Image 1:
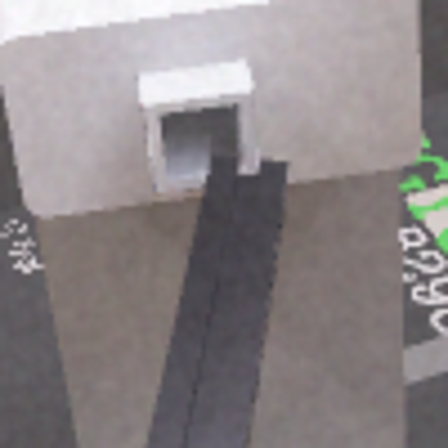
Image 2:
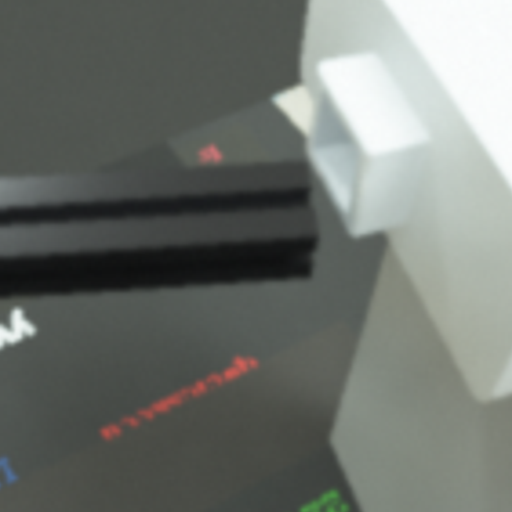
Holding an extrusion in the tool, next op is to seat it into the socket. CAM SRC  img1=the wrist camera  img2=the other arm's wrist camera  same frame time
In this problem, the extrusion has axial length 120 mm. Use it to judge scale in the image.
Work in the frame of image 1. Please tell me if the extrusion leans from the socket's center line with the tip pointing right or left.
right
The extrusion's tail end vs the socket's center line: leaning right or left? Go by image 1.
left
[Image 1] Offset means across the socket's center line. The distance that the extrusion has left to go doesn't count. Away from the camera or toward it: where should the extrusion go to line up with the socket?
Toward it
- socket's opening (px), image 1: (203, 142)
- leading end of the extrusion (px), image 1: (248, 188)
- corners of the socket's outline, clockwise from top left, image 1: (158, 114), (239, 103), (245, 170), (167, 181)
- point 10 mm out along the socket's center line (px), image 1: (211, 184)
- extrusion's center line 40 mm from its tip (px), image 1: (207, 406)
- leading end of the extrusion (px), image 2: (309, 220)
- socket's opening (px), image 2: (334, 151)
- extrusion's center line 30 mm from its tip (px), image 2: (46, 237)
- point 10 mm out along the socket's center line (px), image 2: (253, 169)
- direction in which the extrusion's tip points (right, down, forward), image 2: [1.00, -0.06, 0.05]
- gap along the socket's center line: 5 mm
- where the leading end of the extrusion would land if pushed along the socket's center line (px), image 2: (345, 211)
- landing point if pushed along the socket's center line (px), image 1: (243, 169)
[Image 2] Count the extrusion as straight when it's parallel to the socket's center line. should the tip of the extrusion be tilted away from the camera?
yes
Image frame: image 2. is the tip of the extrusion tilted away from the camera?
no
